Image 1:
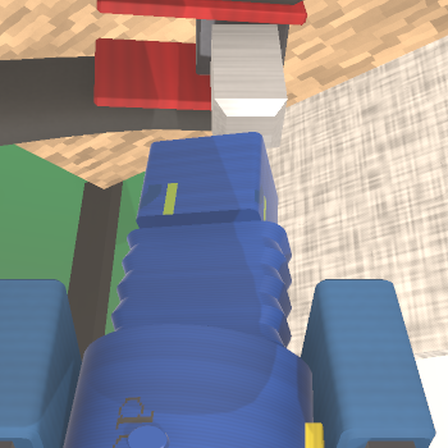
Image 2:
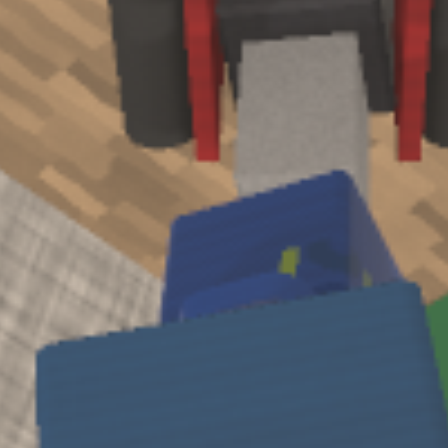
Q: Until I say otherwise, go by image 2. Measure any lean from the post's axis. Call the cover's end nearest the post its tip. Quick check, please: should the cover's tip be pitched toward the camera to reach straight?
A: Yes
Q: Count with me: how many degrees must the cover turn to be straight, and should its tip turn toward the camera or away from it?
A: 6 degrees, toward the camera.
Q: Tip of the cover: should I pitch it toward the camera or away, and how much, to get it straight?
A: Toward, 6°
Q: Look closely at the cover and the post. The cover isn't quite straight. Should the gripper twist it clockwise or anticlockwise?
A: clockwise
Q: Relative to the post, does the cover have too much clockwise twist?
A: No.
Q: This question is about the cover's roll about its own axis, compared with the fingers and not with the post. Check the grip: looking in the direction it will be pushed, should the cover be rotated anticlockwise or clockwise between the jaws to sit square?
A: It should be rotated clockwise between the jaws.
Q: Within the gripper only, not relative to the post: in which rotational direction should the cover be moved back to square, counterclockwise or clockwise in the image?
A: Clockwise
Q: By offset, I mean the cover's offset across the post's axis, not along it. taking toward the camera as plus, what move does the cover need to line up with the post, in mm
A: -4.2 mm
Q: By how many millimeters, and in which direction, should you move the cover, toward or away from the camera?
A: 4.2 mm away from the camera
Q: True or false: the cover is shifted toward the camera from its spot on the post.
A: True
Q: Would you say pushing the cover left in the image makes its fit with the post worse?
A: Yes
